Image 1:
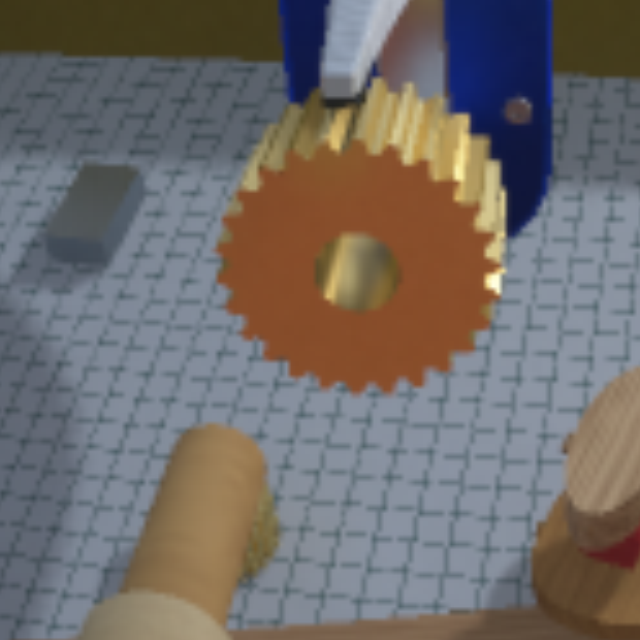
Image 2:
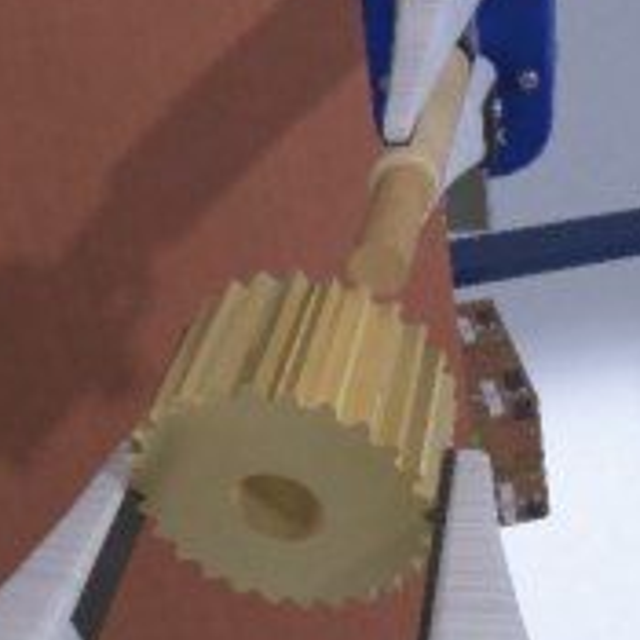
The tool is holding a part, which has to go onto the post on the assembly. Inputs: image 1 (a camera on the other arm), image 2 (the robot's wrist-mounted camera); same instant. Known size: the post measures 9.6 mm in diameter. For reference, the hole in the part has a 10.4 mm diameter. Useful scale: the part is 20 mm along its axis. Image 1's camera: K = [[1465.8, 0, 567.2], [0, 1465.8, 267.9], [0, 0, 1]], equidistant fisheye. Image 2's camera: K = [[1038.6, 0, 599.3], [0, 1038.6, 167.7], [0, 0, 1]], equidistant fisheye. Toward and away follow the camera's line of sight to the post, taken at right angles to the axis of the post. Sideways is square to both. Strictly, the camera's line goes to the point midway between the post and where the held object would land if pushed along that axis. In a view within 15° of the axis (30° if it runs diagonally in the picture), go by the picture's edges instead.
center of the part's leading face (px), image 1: (356, 273)
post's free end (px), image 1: (218, 465)
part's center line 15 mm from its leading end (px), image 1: (371, 218)
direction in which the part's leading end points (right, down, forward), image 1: [0.01, 0.46, -0.89]
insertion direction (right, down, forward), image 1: [0.01, 0.46, -0.89]
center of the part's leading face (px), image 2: (315, 388)
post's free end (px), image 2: (378, 269)
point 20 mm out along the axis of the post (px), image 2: (355, 347)
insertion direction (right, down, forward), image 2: [-0.01, -0.47, 0.88]
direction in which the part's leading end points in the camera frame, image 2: [-0.01, -0.47, 0.88]
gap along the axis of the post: 40 mm
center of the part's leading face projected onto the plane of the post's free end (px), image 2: (370, 221)
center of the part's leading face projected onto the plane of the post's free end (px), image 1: (308, 466)

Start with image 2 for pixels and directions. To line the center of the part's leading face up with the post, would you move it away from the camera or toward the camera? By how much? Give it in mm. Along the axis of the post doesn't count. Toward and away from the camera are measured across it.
8 mm away

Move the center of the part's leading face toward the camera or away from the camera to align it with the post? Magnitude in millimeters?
8 mm away

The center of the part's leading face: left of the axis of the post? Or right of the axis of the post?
left

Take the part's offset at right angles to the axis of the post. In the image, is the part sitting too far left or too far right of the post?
Left
